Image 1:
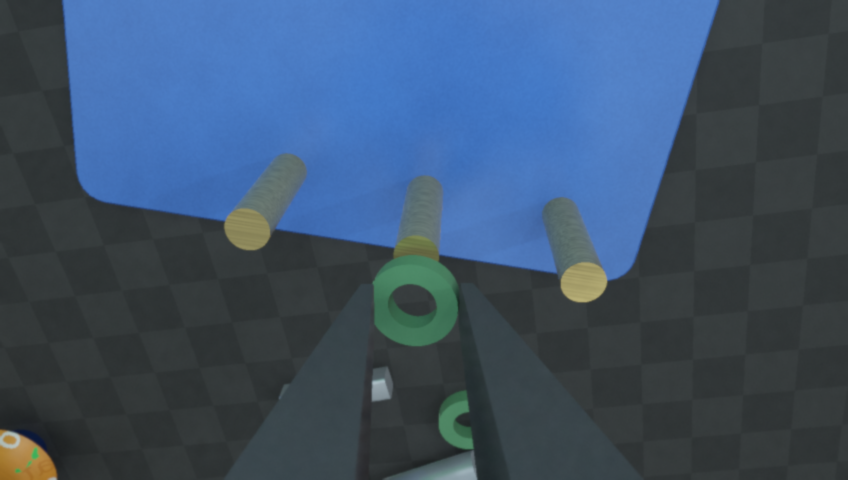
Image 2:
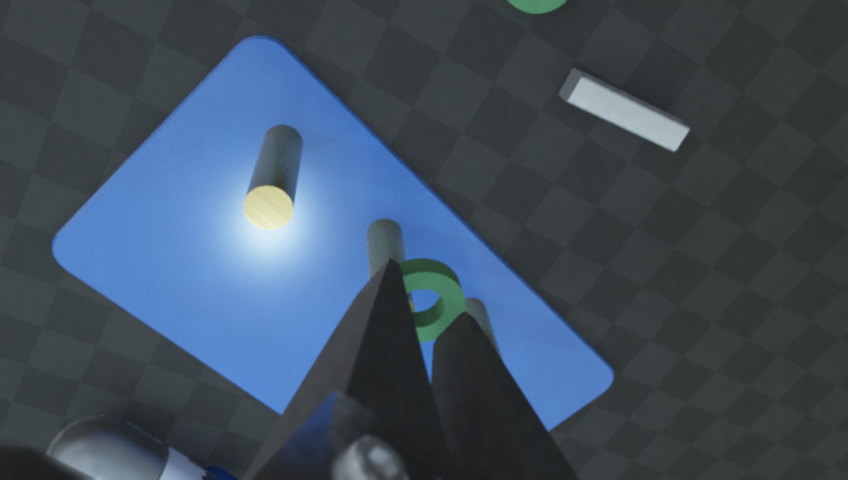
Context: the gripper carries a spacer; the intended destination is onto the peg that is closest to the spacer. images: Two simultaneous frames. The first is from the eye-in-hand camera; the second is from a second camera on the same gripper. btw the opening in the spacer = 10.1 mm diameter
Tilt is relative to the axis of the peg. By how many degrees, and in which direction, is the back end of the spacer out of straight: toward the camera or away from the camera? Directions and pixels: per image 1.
2°, toward the camera

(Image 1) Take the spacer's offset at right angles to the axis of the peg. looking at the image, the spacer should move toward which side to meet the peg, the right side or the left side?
the left side

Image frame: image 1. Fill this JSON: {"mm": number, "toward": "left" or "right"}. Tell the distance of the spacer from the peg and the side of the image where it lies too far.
{"mm": 1.0, "toward": "right"}

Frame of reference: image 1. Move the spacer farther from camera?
No

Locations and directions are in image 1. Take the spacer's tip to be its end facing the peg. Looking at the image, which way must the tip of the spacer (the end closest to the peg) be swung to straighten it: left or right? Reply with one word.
left

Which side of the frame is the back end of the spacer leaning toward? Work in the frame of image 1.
Left
